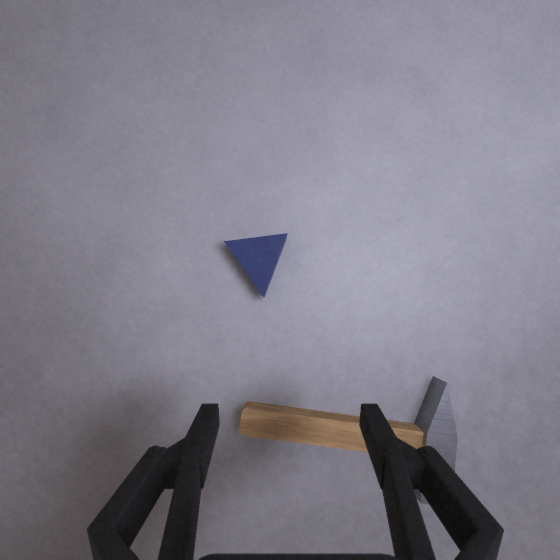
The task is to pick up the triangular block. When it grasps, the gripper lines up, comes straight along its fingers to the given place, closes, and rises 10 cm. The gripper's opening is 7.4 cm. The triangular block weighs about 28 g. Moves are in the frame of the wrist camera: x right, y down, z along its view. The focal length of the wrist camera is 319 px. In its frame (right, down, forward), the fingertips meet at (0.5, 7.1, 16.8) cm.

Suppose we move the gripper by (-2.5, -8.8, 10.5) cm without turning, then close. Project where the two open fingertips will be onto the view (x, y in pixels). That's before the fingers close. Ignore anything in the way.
(213, 259) and (299, 259)

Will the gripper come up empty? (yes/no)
yes
